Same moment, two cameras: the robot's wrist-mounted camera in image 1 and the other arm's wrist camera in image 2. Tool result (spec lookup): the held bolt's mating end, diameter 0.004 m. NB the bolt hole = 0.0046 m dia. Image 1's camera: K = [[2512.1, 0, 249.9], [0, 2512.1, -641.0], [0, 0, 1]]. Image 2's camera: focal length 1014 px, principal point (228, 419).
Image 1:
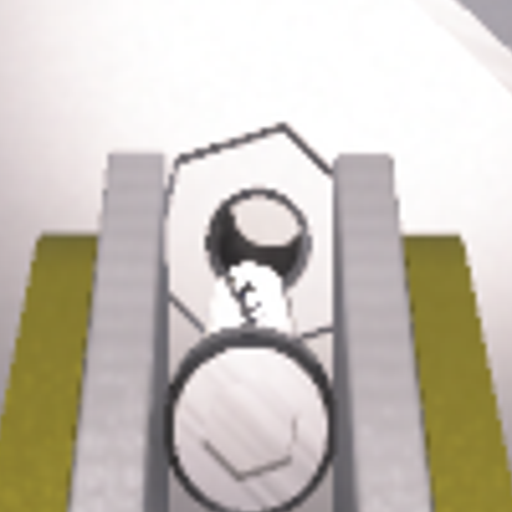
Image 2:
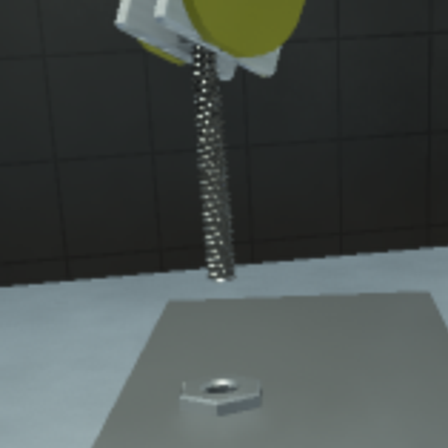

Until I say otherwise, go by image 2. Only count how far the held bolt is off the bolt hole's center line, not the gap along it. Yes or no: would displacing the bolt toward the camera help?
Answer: Yes
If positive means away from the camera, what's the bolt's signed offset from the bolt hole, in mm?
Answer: +0.9 mm
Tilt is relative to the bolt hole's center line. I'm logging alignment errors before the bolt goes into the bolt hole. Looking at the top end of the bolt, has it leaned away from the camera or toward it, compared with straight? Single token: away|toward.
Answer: away
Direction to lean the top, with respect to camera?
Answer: Toward the camera.
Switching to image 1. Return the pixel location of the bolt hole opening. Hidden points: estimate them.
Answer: (258, 243)
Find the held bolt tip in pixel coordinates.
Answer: (250, 306)
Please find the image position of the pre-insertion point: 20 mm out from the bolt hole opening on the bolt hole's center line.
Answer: (243, 289)
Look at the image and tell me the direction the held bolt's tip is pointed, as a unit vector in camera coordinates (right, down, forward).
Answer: [0.00, 0.23, 0.97]
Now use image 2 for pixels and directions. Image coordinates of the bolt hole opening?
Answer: (220, 386)
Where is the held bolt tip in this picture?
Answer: (221, 279)
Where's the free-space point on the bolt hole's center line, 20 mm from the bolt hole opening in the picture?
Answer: (211, 240)
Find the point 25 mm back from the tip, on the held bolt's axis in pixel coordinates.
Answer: (206, 80)
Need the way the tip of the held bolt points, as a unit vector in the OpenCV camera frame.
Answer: [0.08, 0.95, 0.32]
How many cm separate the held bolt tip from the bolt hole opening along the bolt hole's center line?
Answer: 1.45 cm
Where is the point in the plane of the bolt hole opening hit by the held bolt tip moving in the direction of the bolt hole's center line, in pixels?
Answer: (228, 384)
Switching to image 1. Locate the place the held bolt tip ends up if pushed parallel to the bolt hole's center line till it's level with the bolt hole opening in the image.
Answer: (260, 271)
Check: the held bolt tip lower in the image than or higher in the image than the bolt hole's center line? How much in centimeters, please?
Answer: lower, 0.14 cm
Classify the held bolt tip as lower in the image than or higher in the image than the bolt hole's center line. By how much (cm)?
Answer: lower, 0.14 cm
